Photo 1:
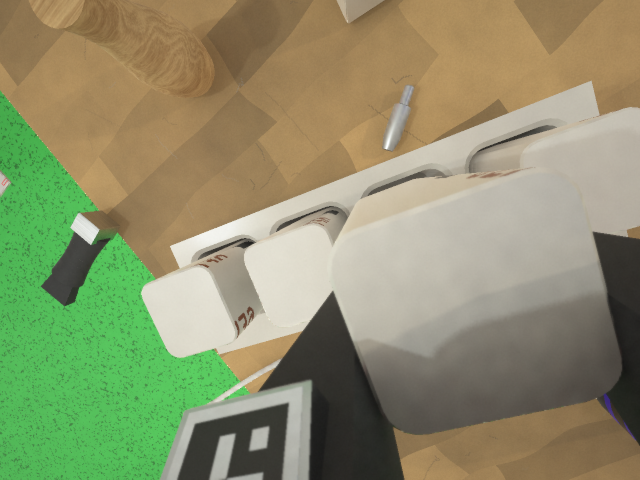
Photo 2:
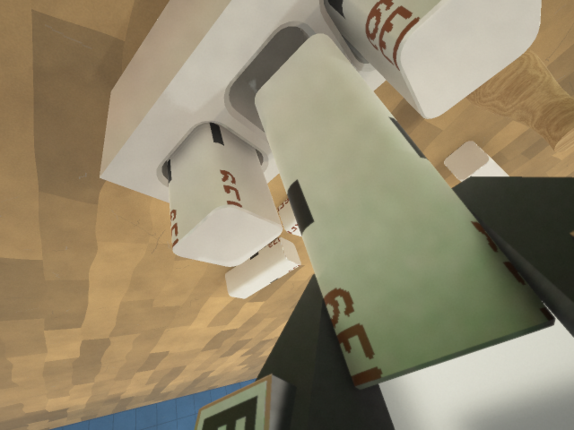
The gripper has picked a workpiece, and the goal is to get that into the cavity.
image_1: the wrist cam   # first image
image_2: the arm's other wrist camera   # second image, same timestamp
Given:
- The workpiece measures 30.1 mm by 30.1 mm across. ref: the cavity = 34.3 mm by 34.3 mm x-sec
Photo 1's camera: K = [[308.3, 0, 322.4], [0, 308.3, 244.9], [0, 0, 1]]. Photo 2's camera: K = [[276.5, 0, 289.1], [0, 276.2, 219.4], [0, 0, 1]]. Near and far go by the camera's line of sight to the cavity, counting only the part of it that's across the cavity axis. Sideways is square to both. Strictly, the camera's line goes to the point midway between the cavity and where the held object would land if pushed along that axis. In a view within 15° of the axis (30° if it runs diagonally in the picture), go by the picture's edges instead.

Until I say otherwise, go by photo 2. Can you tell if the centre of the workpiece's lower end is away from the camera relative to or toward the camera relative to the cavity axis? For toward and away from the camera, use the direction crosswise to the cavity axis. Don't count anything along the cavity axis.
toward
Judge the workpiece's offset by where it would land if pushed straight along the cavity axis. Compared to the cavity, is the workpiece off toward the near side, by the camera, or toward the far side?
Toward the near side, 1 mm.
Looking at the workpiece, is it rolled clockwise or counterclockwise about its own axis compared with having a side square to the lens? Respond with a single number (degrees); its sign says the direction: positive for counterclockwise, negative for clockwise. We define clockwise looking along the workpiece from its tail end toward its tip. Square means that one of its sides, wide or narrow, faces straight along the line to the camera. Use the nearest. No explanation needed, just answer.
10.5
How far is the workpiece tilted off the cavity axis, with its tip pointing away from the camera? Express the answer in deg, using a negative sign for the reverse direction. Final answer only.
-0.3
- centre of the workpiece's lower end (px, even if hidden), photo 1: (400, 226)
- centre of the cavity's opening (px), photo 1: (413, 219)
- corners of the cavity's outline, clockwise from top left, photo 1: (359, 194), (443, 162), (469, 245), (386, 270)
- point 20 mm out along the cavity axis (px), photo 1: (420, 226)
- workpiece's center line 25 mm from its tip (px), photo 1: (408, 237)
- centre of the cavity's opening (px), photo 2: (288, 95)
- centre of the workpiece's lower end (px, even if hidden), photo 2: (309, 96)
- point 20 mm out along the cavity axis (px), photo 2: (306, 128)
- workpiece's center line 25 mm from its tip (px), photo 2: (336, 143)
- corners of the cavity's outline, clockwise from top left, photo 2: (294, 16), (348, 90), (284, 149), (220, 101)
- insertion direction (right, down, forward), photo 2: [-0.29, -0.78, 0.56]
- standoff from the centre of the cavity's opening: 8 mm
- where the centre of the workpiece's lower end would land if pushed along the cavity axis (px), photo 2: (302, 84)
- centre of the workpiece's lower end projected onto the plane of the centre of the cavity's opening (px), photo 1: (398, 223)
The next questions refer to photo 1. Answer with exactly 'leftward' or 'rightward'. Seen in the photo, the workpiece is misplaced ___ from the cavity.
leftward
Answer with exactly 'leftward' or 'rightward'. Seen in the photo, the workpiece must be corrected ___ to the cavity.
rightward
